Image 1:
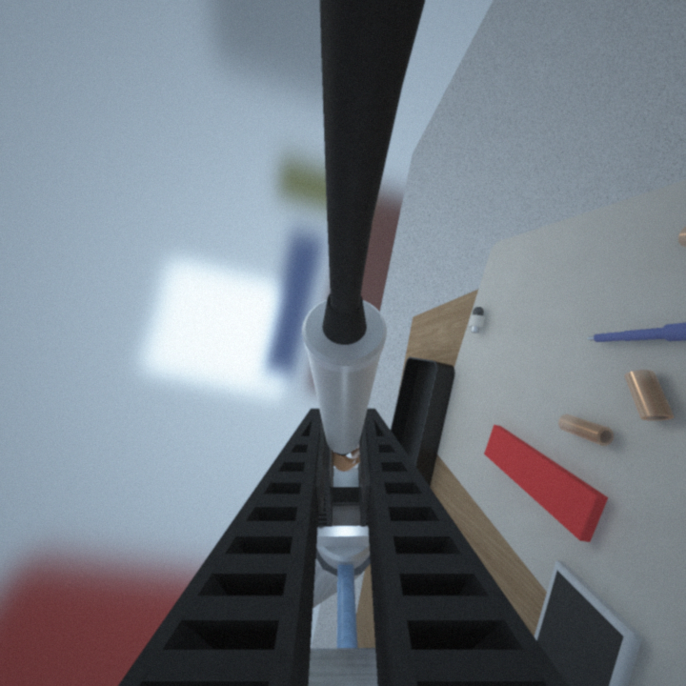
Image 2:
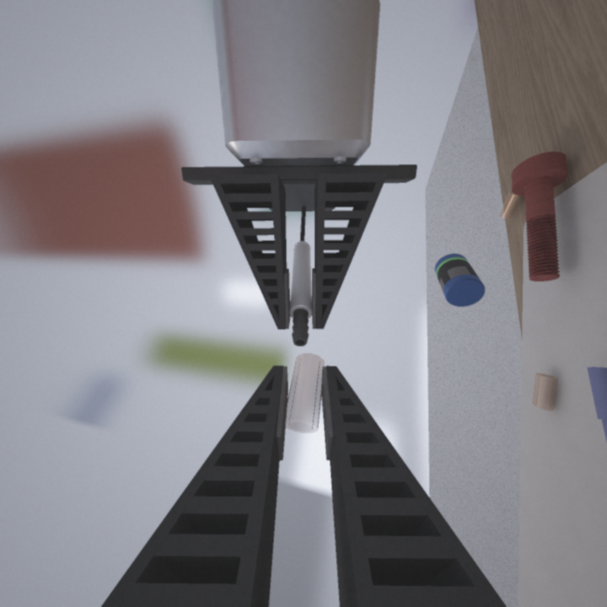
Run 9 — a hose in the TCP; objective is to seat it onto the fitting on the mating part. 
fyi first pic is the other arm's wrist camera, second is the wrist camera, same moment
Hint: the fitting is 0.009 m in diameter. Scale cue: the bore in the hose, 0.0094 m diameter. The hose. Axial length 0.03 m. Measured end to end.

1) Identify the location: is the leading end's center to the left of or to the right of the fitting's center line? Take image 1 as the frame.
Right
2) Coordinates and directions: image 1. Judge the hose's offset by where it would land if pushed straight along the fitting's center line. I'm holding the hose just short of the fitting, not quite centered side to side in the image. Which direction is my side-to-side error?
Rightward.
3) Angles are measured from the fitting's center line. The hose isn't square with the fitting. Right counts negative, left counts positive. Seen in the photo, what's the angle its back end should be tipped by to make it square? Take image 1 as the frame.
-8°
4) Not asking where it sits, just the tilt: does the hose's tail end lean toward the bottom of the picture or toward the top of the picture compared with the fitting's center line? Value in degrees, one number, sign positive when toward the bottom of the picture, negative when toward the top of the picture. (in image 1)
0
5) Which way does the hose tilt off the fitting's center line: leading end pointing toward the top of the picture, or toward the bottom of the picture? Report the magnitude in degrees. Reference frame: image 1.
0 deg
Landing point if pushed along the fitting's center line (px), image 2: (309, 344)
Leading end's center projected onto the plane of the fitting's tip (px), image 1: (353, 443)
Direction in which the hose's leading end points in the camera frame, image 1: [0.14, -0.53, -0.84]
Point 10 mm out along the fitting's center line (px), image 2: (299, 359)
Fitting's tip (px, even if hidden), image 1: (342, 446)
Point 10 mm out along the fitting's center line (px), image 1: (342, 451)
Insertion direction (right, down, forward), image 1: [0.00, -0.54, -0.84]
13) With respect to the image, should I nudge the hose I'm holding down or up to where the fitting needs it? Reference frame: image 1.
down
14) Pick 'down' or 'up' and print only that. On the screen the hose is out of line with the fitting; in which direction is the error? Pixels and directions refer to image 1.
up
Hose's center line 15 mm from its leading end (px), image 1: (347, 453)
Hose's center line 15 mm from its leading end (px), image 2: (305, 391)
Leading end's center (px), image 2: (310, 361)
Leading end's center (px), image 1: (352, 448)
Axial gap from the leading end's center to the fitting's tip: 9.9 mm
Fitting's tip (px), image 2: (300, 342)
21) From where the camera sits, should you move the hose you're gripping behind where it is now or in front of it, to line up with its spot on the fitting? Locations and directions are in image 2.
In front
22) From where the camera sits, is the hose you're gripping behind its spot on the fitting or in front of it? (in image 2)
Behind
